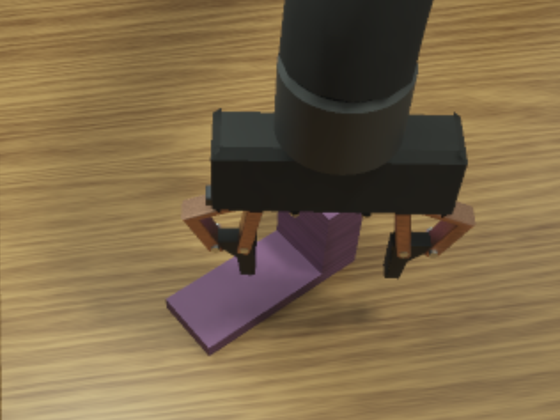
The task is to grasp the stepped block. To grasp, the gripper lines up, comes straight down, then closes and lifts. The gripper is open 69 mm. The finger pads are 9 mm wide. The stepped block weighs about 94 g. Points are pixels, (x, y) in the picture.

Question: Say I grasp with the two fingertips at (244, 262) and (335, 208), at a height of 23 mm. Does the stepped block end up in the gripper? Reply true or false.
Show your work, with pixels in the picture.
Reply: Way in: clear.
The fingers overlap it by 39 mm from their tips.
Width at the pads: 27 mm
Once gripped, the pads press on it head-on.
Weight: about 94 g
Center of mass: (295, 241), 19 mm horizontally from the middle of where it's gripped
The pads can hold that.
Answer: true
